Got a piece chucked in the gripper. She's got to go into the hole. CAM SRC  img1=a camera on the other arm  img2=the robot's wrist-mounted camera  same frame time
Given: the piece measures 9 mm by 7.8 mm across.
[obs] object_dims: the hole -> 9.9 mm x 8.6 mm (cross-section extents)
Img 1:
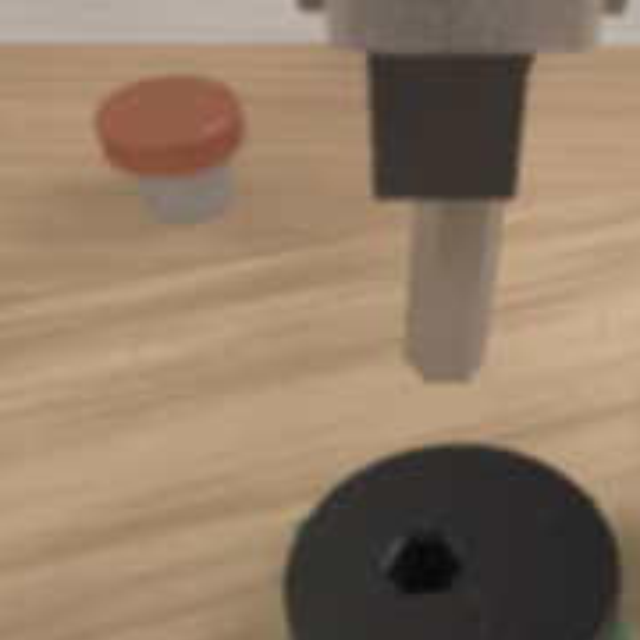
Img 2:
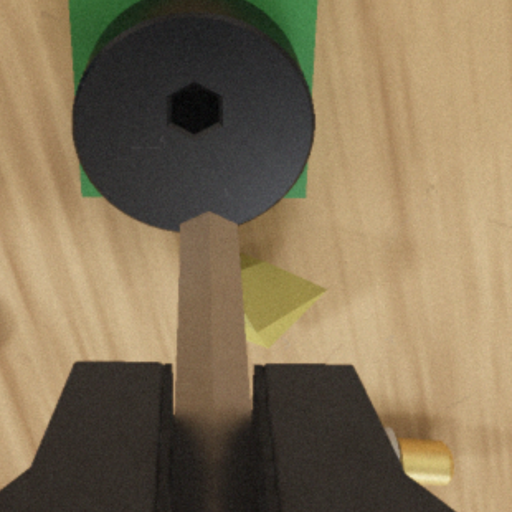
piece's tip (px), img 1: (443, 362)
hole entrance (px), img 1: (424, 562)
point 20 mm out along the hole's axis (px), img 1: (415, 459)
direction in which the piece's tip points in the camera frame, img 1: [-0.14, 0.74, 0.66]
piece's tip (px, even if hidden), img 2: (208, 234)
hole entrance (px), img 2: (194, 111)
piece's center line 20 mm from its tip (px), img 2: (211, 348)
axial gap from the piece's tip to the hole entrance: 33.2 mm
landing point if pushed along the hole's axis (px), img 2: (205, 131)
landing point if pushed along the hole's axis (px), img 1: (453, 547)
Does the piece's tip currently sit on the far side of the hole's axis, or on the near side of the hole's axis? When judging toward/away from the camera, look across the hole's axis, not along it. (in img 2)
far side
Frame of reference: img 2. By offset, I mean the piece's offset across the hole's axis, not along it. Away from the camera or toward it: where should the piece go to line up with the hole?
Toward it
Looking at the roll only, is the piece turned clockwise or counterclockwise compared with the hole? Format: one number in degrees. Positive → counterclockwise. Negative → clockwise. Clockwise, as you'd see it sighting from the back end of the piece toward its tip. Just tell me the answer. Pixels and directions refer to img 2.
0.0
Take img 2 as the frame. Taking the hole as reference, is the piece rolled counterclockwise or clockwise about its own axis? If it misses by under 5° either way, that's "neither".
neither
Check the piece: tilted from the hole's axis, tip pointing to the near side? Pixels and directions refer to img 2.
yes
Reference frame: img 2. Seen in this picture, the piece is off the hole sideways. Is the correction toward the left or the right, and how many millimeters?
Toward the left, 1.8 mm
